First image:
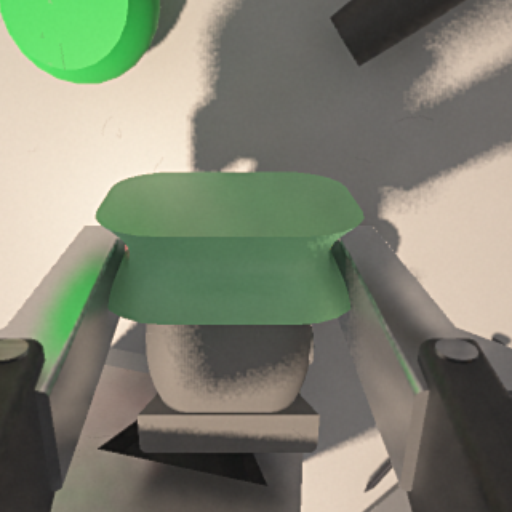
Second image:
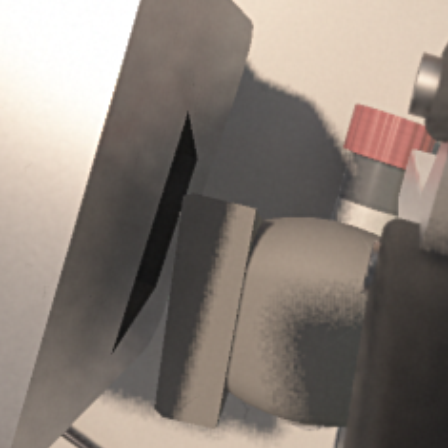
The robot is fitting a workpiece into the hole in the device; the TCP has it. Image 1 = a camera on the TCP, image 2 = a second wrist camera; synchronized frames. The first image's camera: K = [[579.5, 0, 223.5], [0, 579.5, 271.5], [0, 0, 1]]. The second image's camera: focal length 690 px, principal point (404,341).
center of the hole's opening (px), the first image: (189,442)
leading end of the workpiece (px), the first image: (228,428)
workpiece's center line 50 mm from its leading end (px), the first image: (228,200)
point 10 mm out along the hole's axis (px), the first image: (194,404)
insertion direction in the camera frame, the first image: [-0.14, 0.91, 0.40]
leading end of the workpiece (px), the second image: (182,291)
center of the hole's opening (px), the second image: (163,231)
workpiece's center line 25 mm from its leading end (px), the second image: (345,331)
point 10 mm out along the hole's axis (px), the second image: (229,256)
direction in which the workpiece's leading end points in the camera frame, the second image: [-0.97, -0.24, -0.11]
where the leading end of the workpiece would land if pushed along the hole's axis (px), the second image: (148,279)
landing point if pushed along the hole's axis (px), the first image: (224,448)

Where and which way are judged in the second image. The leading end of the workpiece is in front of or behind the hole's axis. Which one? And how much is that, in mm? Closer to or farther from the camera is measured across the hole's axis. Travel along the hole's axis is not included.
behind, 2.5 mm

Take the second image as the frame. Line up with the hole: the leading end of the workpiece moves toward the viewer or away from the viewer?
toward

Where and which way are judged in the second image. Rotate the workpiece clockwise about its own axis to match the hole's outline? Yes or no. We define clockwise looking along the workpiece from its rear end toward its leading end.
yes

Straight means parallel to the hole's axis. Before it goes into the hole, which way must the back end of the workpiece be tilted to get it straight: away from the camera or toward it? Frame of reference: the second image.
The back end must be tilted 4° away from the camera.

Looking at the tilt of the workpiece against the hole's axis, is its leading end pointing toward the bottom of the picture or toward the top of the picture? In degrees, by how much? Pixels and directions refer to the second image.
down, 7 degrees

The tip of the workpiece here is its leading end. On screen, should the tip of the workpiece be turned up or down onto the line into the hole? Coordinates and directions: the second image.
up

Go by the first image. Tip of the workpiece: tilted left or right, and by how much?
Right by 8°

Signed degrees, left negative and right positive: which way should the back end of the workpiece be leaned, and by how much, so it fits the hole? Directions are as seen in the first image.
+8°
